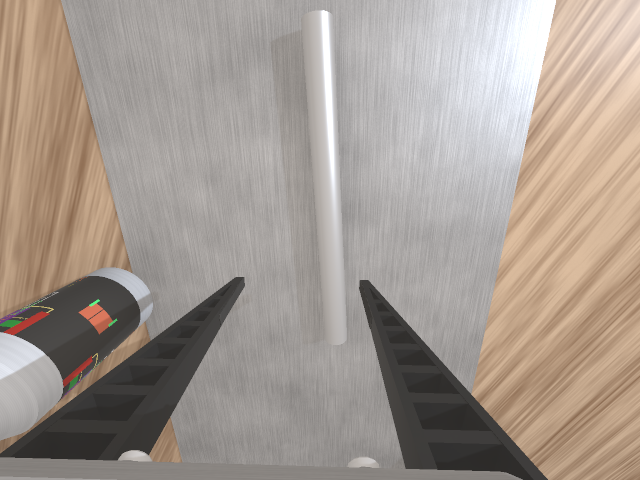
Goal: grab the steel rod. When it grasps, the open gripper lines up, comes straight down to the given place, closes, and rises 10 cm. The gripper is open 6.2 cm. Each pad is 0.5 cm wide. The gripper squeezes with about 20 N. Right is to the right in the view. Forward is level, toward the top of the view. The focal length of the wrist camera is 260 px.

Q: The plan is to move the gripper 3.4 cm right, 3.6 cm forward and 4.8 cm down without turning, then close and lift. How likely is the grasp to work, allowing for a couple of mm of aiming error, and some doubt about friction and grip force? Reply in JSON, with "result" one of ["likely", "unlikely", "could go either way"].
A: {"result": "likely"}
